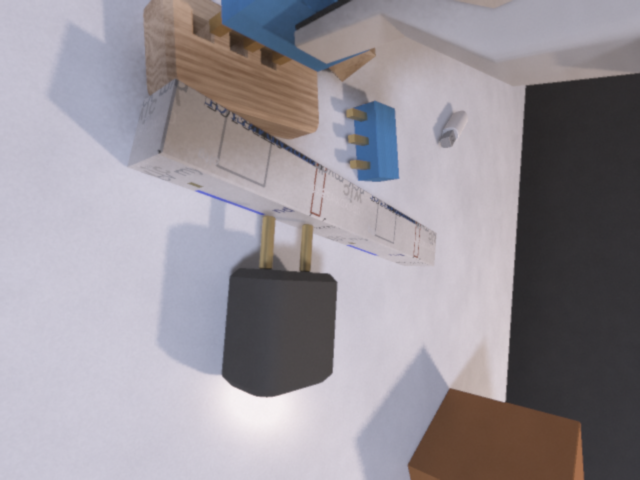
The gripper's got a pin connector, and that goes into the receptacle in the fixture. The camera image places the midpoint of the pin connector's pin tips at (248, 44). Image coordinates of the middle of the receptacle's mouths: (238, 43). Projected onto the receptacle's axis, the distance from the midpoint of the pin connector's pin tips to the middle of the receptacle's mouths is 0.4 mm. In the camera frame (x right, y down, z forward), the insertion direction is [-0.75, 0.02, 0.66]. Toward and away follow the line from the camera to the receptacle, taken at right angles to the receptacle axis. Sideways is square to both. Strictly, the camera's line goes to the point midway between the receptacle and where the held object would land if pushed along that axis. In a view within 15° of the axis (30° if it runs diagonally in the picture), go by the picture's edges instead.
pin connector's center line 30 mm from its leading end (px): (321, 1)
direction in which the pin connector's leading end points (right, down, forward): [-0.76, 0.00, 0.65]
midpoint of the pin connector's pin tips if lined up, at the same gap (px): (239, 42)
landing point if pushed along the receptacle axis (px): (247, 45)

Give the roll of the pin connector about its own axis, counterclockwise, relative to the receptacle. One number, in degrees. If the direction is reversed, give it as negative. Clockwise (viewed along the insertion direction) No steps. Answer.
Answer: 0

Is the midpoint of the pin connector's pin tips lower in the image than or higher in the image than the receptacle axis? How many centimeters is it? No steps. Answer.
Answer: lower, 0.18 cm

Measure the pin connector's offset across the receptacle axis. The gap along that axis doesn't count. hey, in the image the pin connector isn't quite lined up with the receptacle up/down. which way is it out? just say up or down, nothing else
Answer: down

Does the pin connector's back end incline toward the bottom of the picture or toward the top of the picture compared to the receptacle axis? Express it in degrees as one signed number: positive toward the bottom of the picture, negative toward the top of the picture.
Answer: 1

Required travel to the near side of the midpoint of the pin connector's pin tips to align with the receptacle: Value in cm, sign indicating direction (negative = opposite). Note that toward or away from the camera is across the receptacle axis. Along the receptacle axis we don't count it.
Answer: 0.30

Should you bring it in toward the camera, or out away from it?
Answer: In toward the camera
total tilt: 1°
